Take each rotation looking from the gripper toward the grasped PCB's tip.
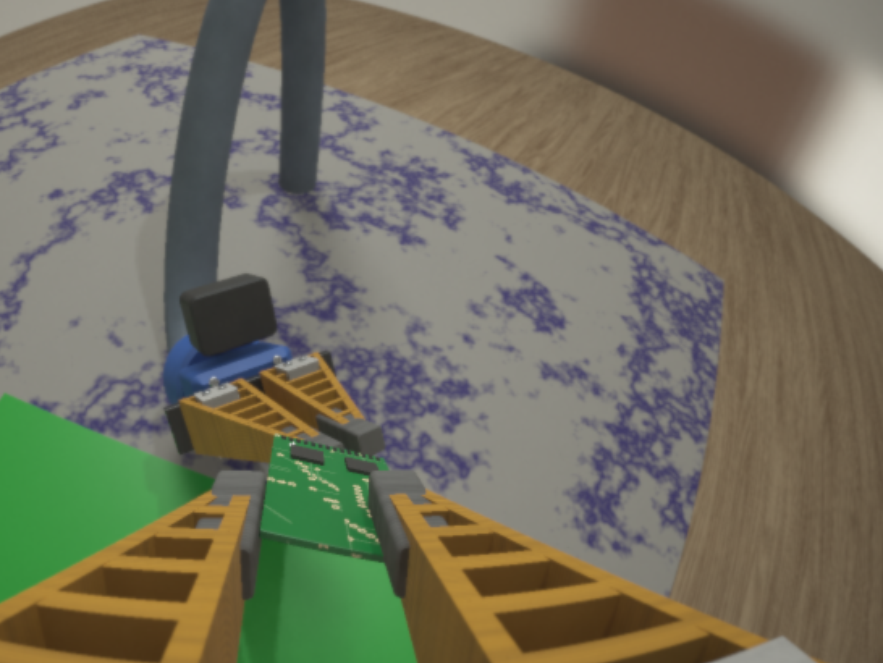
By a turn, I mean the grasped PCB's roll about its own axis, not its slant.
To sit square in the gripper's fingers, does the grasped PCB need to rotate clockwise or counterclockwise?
counterclockwise
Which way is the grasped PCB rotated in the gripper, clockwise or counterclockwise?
clockwise
